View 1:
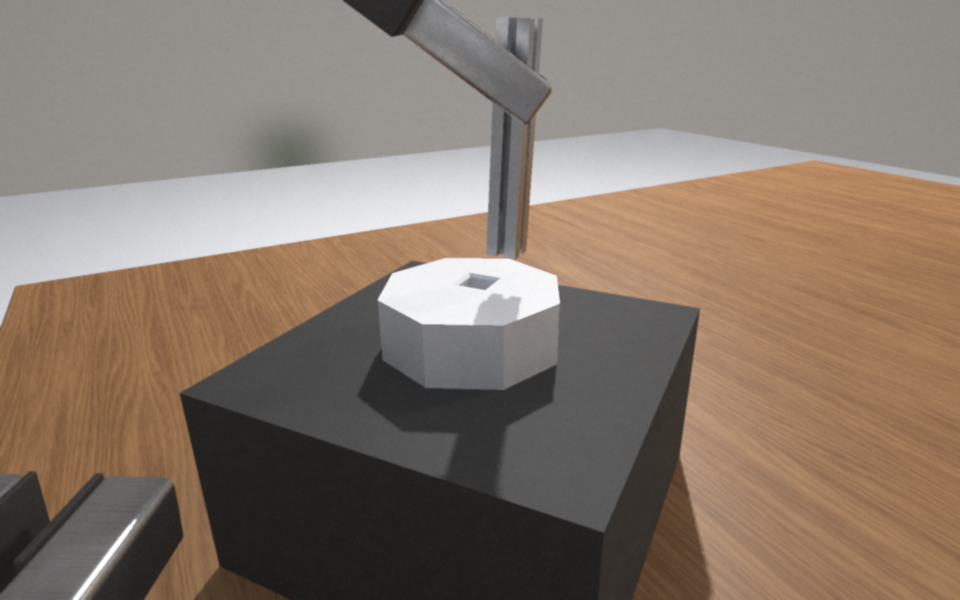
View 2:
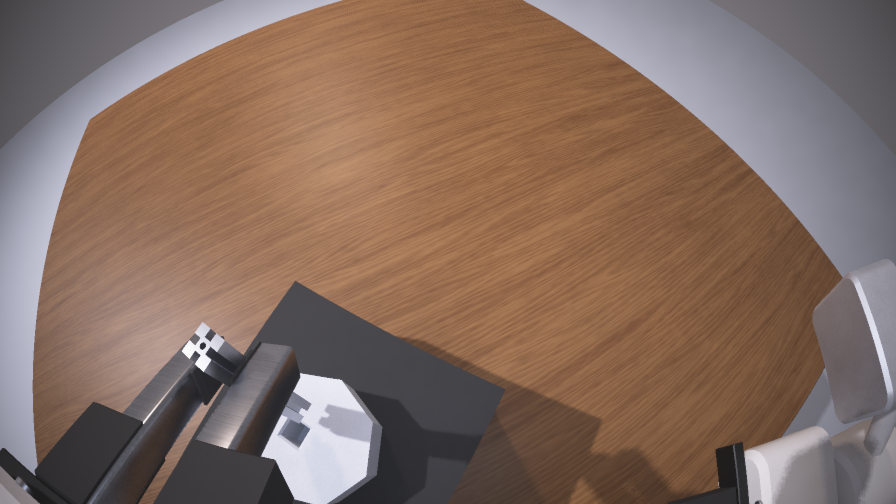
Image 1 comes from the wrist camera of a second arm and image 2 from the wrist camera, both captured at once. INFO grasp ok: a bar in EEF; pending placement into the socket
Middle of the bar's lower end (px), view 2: [296, 407]
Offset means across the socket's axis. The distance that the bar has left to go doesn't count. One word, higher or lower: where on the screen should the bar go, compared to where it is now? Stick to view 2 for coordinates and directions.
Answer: lower
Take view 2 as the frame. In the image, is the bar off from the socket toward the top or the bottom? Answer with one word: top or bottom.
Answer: top
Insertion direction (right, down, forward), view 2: [0.01, 0.54, 0.84]
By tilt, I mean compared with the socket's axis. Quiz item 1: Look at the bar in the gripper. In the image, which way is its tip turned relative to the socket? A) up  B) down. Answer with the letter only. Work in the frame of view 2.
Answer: B
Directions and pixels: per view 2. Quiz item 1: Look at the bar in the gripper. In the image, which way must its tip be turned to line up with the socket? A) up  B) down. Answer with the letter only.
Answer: A
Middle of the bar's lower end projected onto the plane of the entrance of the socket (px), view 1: [506, 285]
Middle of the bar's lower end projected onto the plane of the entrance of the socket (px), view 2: [306, 411]
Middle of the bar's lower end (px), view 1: [506, 252]
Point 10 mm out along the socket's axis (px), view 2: [285, 429]
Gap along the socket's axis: 11.7 mm
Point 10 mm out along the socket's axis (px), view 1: [476, 253]
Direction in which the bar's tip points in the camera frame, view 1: [-0.04, 0.91, 0.41]
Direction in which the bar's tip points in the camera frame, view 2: [-0.02, 0.58, 0.82]
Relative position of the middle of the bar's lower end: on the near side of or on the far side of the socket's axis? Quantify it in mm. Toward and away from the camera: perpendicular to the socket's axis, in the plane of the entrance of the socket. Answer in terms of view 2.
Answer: 2.8 mm to the near side
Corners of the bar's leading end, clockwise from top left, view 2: [293, 391], [311, 403], [299, 423], [281, 410]
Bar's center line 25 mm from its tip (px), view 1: [510, 176]
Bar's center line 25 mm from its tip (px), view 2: [271, 392]
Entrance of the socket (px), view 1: [476, 281]
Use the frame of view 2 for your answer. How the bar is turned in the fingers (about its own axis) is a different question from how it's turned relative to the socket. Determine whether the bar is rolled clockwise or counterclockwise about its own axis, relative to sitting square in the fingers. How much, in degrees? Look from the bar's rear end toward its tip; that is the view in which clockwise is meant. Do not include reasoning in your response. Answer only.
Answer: 24.7 degrees clockwise
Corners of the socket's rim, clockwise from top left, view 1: [455, 283], [470, 273], [497, 278], [483, 288]
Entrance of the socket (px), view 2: [294, 431]
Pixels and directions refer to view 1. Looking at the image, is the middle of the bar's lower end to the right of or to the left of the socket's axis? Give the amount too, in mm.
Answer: 9.9 mm right
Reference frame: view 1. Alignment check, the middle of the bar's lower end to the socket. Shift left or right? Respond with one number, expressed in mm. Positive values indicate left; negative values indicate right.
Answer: 9.9
